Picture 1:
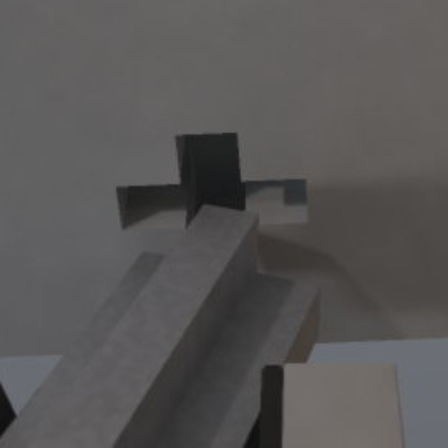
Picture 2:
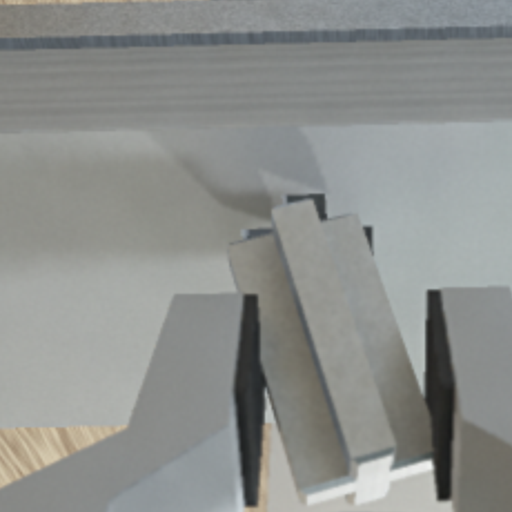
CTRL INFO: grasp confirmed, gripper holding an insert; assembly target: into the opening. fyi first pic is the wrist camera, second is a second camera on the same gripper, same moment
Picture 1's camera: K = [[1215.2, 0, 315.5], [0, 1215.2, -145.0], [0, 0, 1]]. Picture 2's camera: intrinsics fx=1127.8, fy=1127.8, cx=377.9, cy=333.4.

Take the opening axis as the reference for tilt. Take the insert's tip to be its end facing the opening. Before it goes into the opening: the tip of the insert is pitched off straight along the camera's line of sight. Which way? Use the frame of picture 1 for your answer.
Away from the lens
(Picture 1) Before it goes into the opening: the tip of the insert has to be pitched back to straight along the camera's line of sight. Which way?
Toward the lens
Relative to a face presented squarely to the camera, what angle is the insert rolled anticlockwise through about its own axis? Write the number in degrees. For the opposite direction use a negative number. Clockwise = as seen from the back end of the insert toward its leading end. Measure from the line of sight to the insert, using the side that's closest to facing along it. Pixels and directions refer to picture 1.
+26
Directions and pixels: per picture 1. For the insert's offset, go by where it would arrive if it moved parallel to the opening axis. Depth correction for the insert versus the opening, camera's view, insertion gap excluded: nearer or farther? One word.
nearer
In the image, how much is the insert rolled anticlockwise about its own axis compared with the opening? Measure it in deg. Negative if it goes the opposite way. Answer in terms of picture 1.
-2
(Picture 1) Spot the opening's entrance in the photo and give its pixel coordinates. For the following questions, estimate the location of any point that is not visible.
(212, 204)
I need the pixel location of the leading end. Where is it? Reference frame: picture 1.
(232, 288)
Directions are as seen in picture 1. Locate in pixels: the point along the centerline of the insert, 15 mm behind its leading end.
(178, 378)
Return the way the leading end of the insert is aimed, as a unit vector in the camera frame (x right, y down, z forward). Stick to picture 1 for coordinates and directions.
[0.27, -0.22, 0.94]
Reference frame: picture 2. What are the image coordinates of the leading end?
(291, 235)
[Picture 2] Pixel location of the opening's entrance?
(308, 242)
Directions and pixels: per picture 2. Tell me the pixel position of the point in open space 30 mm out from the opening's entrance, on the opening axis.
(301, 398)
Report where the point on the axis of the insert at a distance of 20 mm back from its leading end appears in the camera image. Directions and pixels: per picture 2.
(331, 356)
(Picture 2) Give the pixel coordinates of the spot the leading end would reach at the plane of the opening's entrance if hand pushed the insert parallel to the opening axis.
(293, 210)
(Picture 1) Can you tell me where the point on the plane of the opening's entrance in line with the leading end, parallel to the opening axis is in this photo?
(233, 249)
